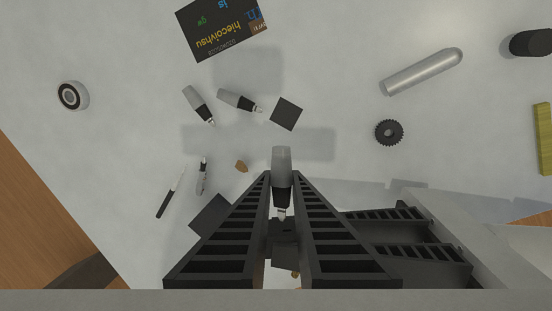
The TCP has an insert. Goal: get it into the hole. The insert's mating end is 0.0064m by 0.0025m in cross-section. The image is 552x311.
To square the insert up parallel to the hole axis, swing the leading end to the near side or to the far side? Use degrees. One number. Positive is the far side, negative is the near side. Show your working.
Leading end at [281, 220]
50 mm back along its center line: [281, 149]
If it were straight, that would be at [276, 152]
The difference has a component of 3.0 px to the far side
At about 0.51 px/mm, that's 3.0 / 0.51 = 5.9 mm
Its tail end leans asin(5.9 / 50) = 7° that way, so its leading end points to the near side
Answer: 7
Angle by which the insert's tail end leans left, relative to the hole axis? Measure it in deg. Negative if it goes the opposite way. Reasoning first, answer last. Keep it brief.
Leading end at [281, 220]
50 mm back along its center line: [281, 149]
If it were straight, that would be at [276, 152]
The difference has a component of 5.1 px right
At about 1.56 px/mm, that's 5.1 / 1.56 = 3.3 mm
Its tail end leans asin(3.3 / 50) = 4° that way, so its leading end points left
Answer: -4
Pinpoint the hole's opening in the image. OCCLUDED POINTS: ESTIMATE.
[286, 230]
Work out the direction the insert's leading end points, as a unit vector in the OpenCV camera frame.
[0.01, 0.97, 0.23]
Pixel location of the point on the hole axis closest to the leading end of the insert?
[286, 221]
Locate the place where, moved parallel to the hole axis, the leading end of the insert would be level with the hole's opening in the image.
[282, 229]
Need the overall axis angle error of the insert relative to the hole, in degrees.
8
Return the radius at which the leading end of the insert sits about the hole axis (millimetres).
3.3
